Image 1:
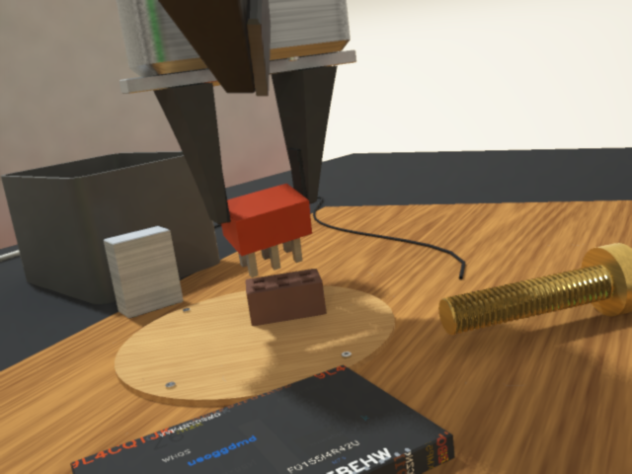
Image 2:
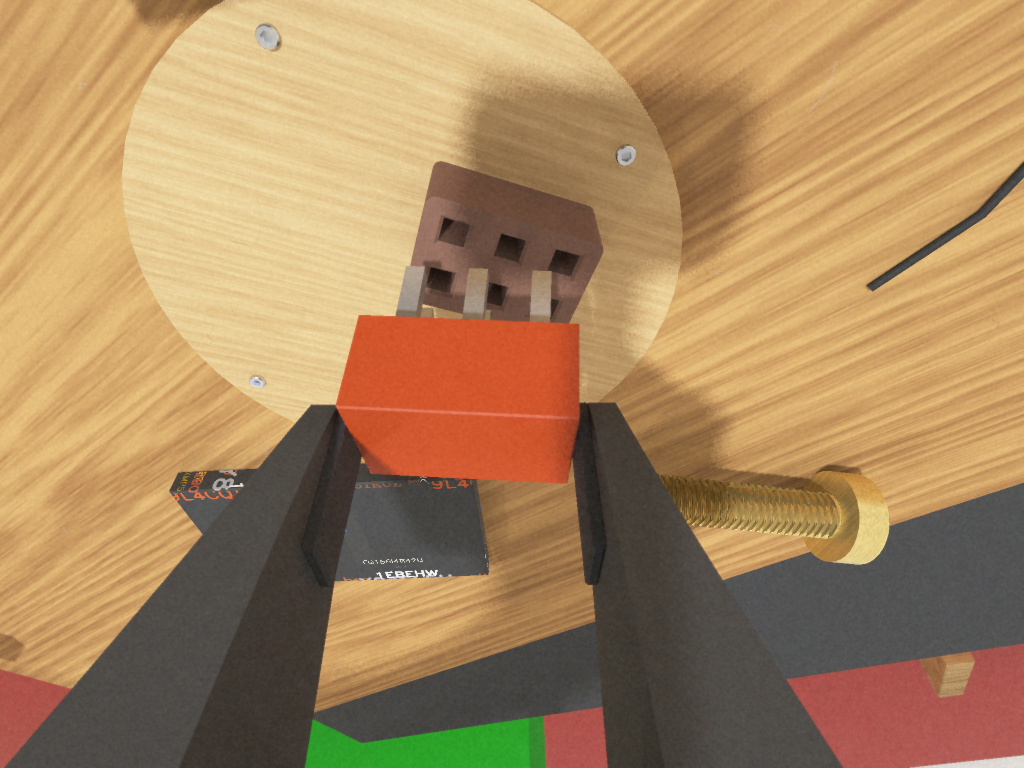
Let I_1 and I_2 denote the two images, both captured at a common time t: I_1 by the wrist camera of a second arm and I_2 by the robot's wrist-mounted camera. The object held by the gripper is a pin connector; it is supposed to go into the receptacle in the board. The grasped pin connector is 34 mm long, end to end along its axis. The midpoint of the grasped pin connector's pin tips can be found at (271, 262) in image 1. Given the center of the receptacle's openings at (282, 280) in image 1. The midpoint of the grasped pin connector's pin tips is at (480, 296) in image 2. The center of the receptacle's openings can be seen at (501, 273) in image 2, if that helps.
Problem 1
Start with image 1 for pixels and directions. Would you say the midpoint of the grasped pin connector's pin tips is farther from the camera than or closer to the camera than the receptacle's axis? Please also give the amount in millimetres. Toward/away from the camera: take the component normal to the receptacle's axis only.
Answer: 0 mm
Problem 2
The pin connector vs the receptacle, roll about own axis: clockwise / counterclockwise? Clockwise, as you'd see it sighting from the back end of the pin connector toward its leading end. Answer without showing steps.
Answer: counterclockwise
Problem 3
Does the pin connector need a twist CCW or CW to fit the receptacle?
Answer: It needs an 18° twist CW.
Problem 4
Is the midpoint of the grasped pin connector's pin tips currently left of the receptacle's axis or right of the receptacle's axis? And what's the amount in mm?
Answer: 4 mm left
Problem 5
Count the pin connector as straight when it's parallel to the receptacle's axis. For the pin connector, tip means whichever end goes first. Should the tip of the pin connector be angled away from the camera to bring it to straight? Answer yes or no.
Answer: no
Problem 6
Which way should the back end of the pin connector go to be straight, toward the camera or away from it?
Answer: Away from the camera, by 15°.
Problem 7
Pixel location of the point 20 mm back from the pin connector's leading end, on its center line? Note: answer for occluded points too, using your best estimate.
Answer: (266, 227)
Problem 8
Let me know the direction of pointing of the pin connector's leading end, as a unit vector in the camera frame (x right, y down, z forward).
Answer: [0.09, 0.88, 0.47]
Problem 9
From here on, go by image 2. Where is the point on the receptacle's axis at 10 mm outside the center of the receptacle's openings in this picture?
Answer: (501, 300)
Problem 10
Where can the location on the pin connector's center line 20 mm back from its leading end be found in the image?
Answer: (471, 379)
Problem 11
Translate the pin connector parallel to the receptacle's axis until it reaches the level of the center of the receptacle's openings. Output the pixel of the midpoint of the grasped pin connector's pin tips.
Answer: (481, 268)
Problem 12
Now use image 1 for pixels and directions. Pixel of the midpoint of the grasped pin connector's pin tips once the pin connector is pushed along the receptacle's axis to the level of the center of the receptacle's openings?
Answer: (274, 282)
